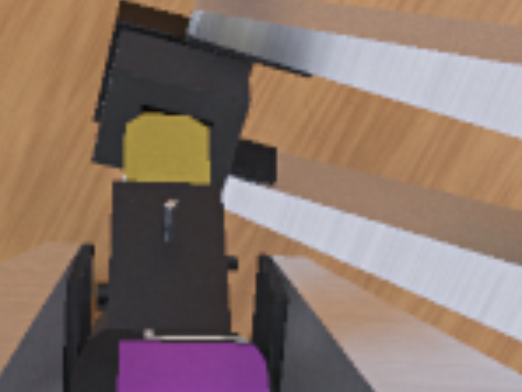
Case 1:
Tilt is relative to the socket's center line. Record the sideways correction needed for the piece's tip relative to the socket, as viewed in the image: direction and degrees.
Right, 3°
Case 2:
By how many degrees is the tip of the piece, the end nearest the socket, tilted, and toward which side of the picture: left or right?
3° to the left
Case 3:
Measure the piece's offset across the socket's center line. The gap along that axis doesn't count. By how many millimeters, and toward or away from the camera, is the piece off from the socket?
4 mm toward the camera.
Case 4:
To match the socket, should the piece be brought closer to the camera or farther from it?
Farther
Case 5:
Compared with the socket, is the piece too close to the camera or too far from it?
Too close
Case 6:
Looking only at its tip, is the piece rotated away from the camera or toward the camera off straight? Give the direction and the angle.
Toward the camera, 15°
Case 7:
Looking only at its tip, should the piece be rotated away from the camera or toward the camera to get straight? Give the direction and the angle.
Away from the camera, 15°
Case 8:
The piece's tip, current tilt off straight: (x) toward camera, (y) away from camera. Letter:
x
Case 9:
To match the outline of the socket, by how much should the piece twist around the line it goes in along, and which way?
Clockwise, 11°.
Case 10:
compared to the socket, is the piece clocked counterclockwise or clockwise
counterclockwise
